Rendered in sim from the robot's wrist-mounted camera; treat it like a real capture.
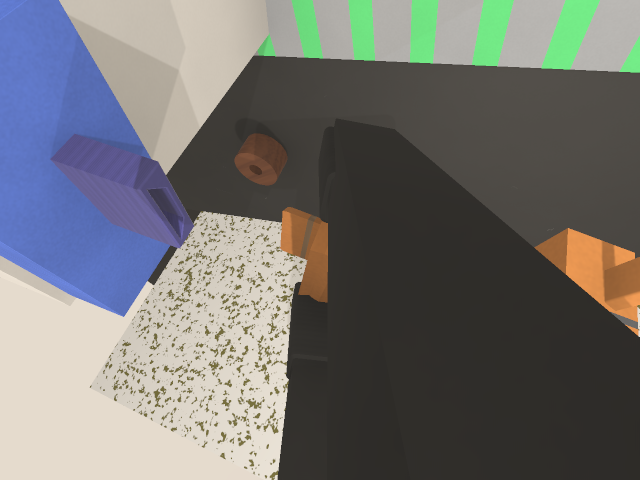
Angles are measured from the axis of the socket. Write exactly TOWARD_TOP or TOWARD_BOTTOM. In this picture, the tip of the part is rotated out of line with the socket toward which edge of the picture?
TOWARD_TOP
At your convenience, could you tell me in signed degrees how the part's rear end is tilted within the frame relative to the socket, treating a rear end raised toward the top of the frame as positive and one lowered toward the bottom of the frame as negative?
-2°
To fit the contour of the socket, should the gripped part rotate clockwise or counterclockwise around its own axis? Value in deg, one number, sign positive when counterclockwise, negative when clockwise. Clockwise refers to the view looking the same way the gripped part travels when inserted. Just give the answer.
-2
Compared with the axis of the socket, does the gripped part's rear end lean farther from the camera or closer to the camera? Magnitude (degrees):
farther, 7°
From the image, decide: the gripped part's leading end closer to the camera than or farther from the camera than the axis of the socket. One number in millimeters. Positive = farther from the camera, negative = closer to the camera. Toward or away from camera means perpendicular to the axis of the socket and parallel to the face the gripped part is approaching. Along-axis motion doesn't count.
-5.0
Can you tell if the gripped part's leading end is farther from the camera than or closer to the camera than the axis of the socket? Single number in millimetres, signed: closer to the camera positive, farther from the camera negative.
5.0
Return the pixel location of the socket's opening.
(171, 210)
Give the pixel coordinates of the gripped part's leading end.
(283, 226)
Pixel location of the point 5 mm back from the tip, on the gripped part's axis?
(308, 235)
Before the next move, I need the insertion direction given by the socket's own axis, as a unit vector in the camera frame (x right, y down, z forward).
[-0.94, -0.32, 0.14]
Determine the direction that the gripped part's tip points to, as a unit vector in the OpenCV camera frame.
[-0.93, -0.36, 0.03]
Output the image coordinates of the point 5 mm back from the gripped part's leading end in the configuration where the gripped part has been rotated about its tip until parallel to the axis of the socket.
(308, 234)
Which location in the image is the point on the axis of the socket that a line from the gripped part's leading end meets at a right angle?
(282, 249)
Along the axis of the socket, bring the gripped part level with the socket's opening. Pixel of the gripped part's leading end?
(165, 185)
